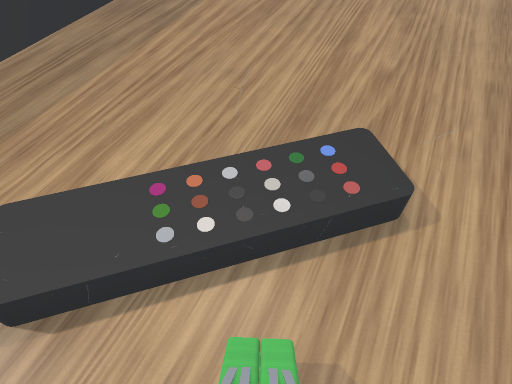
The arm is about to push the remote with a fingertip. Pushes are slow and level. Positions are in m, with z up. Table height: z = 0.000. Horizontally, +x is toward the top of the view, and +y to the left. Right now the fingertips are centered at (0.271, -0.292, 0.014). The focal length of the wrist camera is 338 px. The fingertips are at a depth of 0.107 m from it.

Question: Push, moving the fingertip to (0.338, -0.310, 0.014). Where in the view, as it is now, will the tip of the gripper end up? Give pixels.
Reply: (298, 193)

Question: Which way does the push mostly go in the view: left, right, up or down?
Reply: up

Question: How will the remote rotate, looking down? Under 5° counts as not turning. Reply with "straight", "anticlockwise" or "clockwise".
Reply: anticlockwise
